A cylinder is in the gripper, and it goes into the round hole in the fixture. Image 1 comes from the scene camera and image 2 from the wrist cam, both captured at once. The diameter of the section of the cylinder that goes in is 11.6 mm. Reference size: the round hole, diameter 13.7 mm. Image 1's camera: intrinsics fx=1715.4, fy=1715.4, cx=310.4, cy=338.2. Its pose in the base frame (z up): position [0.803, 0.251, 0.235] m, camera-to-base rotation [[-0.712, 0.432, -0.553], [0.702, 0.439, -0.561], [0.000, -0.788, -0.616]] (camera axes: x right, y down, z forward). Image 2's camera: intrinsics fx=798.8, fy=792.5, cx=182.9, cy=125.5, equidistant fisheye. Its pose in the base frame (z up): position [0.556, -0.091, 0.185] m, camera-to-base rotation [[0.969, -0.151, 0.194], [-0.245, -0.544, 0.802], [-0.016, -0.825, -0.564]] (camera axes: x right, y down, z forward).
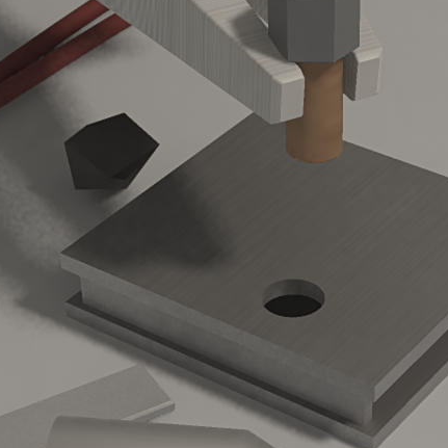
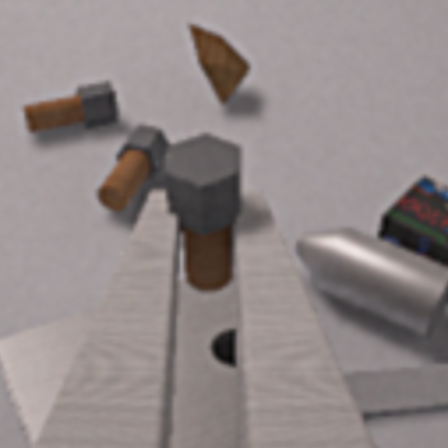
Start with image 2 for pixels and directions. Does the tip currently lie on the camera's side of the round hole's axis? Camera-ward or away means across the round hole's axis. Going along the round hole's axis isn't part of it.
Yes
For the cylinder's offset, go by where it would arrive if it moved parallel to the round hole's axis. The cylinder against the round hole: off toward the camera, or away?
toward the camera
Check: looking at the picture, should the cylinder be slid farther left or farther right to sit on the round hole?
Farther right
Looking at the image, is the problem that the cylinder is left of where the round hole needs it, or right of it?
It's left of it.
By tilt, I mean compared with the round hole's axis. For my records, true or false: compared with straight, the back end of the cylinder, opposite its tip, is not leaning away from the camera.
True
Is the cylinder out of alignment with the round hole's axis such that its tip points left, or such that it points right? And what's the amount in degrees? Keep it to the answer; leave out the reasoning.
2 degrees right
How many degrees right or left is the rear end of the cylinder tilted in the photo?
2° left.
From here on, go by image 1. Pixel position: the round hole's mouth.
(292, 297)
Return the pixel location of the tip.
(314, 151)
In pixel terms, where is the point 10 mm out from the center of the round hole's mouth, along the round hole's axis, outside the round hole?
(292, 259)
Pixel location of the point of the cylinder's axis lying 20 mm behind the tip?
(313, 60)
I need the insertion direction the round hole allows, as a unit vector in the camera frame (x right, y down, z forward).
[0.00, 0.79, 0.62]
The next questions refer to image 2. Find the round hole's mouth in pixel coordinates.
(235, 347)
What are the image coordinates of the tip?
(209, 275)
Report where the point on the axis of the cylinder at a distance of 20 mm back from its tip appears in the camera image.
(206, 216)
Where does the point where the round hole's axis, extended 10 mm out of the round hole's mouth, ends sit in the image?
(237, 323)
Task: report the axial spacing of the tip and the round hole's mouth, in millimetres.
31.9
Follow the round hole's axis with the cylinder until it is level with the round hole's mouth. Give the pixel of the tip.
(208, 359)
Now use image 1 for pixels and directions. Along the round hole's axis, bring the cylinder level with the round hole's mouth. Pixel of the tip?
(314, 278)
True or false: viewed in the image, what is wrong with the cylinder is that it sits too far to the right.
True
